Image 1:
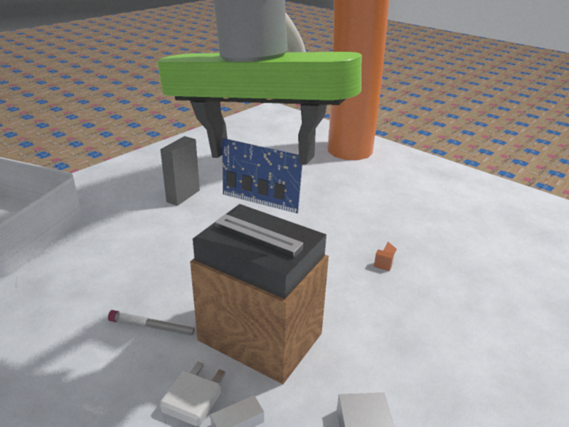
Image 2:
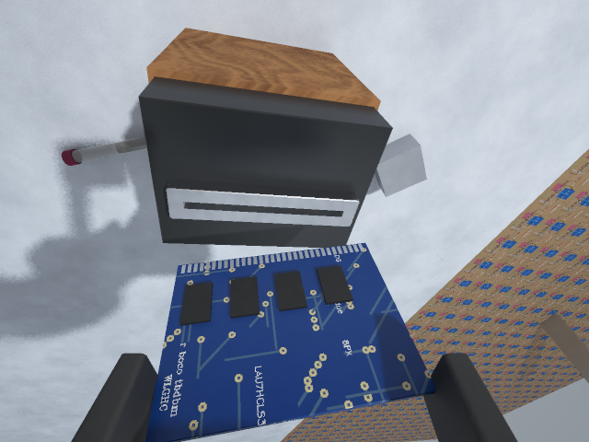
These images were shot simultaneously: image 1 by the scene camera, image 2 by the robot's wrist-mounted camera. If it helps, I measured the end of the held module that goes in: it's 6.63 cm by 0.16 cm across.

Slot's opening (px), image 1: [257, 231]
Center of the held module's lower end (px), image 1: [259, 203]
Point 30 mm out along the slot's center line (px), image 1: [257, 201]
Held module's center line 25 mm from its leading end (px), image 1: [260, 176]
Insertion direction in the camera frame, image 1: [-0.02, 0.84, 0.54]
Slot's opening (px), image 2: [267, 209]
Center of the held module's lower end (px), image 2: [275, 254]
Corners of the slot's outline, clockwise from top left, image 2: [183, 201], [343, 211], [341, 217], [183, 208]
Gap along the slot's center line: 27.3 mm
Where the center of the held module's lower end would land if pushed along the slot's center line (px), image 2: [270, 207]
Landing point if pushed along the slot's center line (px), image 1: [259, 231]

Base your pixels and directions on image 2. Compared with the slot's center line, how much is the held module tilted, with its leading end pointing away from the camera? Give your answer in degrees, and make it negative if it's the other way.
0

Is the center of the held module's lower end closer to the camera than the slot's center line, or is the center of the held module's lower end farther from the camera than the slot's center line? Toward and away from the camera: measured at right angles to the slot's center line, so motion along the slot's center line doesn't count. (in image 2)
Closer

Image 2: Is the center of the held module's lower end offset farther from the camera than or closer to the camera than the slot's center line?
Closer

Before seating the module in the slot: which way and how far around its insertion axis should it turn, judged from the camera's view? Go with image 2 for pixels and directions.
clockwise 10°

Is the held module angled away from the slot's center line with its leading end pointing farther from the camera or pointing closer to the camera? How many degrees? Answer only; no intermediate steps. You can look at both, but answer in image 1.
0°

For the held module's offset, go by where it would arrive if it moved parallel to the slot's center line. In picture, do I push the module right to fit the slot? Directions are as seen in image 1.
No
